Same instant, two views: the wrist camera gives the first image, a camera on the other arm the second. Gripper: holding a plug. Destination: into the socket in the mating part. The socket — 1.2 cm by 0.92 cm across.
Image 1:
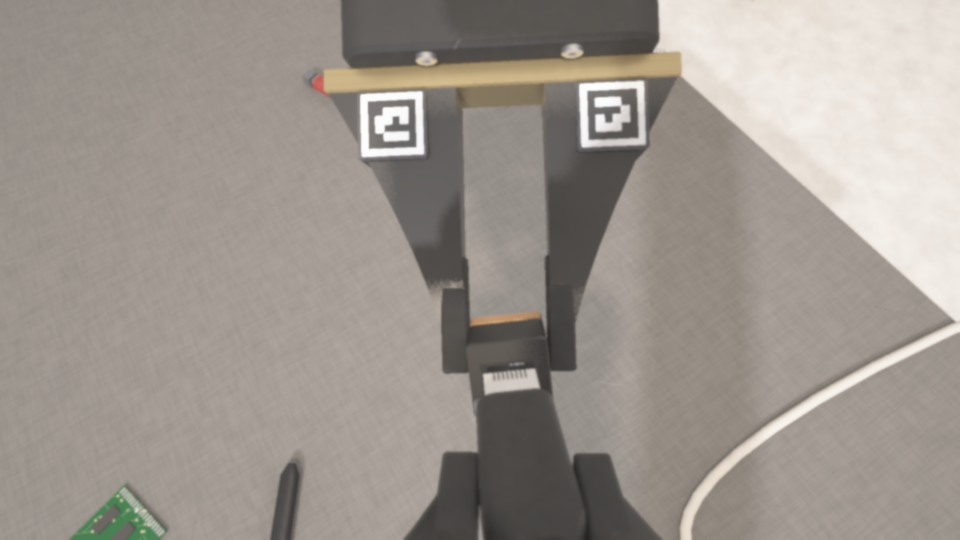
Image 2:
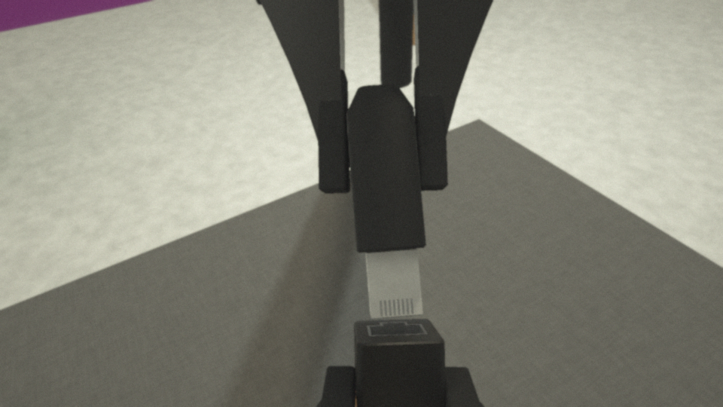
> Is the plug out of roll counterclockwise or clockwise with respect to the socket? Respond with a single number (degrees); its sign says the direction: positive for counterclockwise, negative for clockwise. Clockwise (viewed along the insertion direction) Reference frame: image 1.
-1.0
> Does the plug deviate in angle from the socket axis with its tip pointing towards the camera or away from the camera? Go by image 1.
Towards
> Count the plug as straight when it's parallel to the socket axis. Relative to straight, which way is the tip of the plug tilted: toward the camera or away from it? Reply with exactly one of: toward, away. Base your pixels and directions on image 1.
toward
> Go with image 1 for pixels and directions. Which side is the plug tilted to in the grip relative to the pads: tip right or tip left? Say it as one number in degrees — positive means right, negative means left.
-3.2
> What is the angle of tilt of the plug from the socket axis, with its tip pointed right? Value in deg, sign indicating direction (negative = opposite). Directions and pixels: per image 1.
-3.6
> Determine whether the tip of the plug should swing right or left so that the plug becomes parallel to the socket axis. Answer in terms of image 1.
Right
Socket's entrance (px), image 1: [510, 378]
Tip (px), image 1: [510, 383]
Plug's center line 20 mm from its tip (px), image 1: [518, 433]
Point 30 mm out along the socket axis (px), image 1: [511, 437]
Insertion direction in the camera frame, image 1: [0.04, -0.19, 0.98]
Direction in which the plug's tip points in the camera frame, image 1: [-0.03, -0.31, 0.95]
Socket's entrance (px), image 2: [396, 330]
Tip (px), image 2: [395, 315]
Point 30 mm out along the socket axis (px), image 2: [394, 200]
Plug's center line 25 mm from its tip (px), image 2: [386, 208]
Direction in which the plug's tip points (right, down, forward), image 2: [0.08, 0.99, -0.10]
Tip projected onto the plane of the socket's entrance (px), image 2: [396, 329]
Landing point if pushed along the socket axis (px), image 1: [510, 378]
